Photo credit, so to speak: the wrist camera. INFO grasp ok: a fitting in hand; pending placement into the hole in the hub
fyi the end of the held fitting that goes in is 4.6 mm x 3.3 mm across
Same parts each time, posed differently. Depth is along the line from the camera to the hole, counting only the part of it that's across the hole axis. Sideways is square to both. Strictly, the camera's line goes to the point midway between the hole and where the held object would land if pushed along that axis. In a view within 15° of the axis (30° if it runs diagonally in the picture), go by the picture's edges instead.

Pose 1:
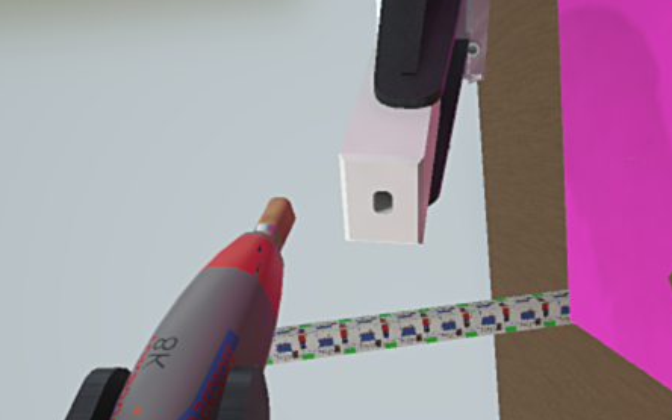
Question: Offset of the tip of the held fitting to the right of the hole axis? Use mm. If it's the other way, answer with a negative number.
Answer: -14.8

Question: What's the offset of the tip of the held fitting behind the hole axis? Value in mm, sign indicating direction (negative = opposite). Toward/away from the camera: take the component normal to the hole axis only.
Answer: -9.7

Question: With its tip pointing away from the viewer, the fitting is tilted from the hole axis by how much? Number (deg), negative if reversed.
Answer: -5
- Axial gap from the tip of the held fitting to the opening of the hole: 23.8 mm

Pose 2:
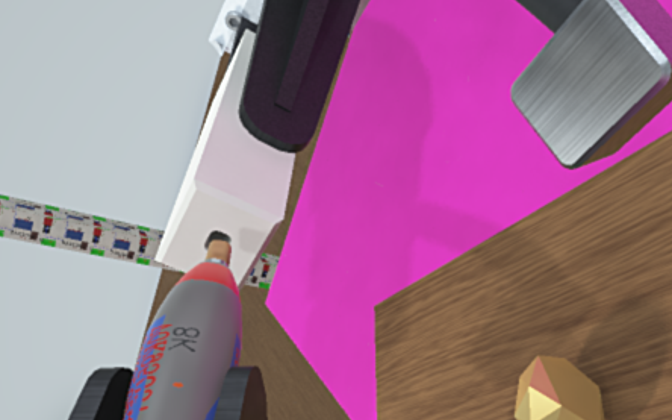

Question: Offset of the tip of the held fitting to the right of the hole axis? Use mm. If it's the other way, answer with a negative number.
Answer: 0.7

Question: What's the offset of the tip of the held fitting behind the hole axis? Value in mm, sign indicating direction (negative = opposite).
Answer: -3.6

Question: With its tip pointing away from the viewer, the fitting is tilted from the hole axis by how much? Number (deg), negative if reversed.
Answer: 14
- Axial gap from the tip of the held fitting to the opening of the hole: 6.4 mm

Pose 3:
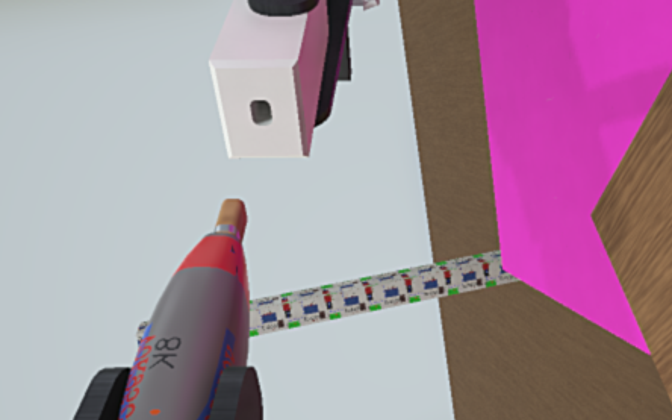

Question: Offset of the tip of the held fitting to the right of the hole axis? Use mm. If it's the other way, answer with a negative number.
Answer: 0.0

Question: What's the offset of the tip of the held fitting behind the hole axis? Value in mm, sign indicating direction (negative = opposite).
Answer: 0.0

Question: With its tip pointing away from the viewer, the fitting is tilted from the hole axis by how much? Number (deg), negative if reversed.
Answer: 0
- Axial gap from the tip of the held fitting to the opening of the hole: 28.3 mm

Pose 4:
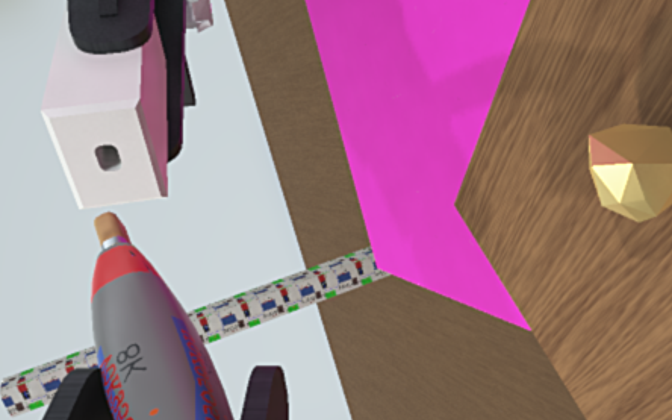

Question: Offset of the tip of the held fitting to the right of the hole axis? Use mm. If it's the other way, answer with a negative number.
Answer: 1.0

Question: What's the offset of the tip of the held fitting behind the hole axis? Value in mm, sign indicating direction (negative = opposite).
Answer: -1.8

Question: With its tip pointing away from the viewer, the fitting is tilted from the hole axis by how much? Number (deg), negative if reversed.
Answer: 4
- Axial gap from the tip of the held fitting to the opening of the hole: 20.6 mm

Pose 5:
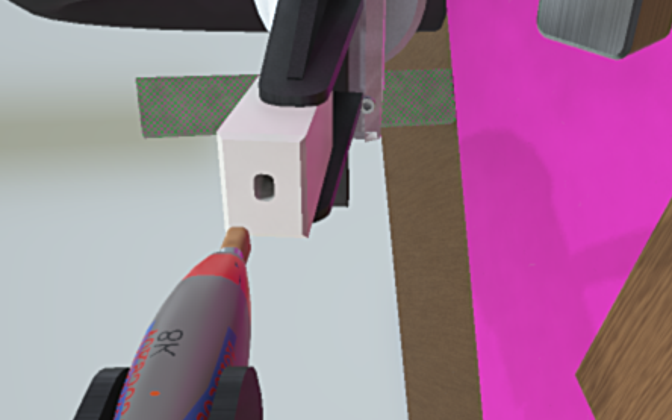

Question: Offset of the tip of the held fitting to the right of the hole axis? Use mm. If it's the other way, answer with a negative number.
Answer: -0.1

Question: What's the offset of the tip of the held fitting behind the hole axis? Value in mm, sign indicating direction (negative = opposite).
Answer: 1.3

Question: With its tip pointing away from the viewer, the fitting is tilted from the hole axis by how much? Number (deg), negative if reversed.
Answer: -4
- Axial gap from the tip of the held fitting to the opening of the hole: 18.9 mm

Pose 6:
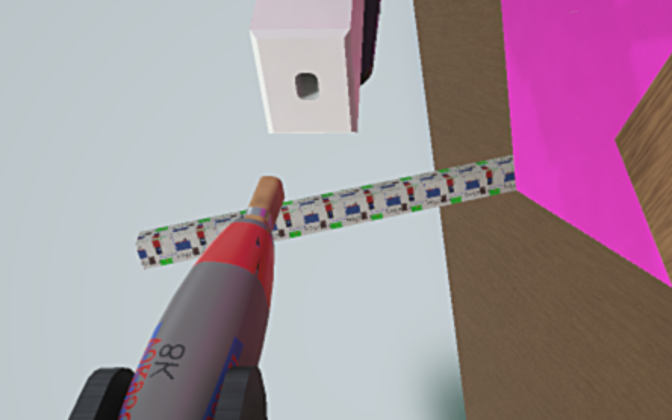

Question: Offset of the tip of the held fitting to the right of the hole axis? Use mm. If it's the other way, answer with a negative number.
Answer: -2.9

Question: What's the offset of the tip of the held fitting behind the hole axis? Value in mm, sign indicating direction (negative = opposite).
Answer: 2.9

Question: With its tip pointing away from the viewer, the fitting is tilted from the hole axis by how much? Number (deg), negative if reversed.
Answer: -3
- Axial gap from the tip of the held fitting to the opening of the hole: 20.6 mm

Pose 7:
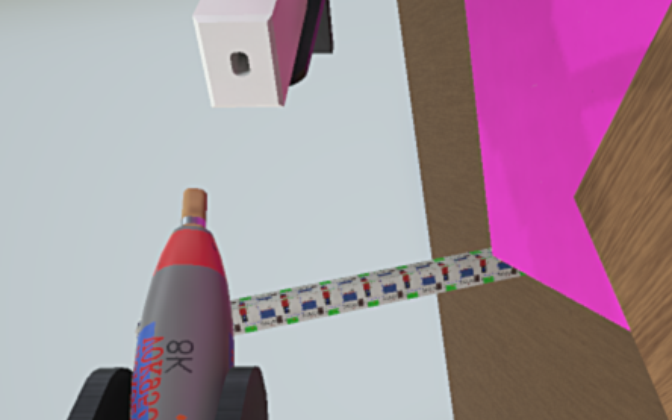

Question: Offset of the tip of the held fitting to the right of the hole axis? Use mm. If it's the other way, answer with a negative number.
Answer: 0.1

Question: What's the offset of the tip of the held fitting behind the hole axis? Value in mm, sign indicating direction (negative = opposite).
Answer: -3.2
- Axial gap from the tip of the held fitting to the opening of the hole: 48.6 mm

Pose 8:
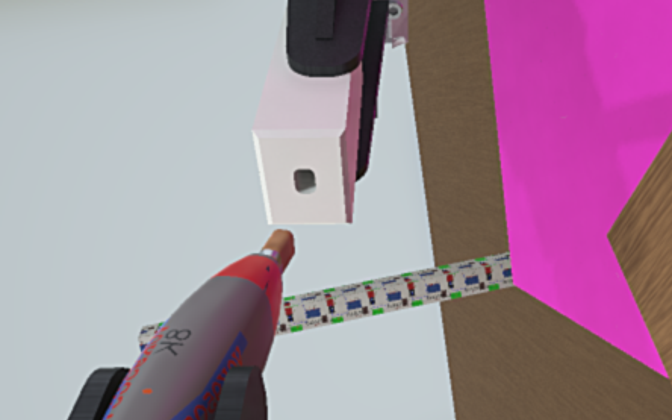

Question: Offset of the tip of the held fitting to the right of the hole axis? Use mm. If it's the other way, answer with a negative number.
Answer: -1.6

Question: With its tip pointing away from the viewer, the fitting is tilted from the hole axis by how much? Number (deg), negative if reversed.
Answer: 7
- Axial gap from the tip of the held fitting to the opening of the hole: 16.4 mm
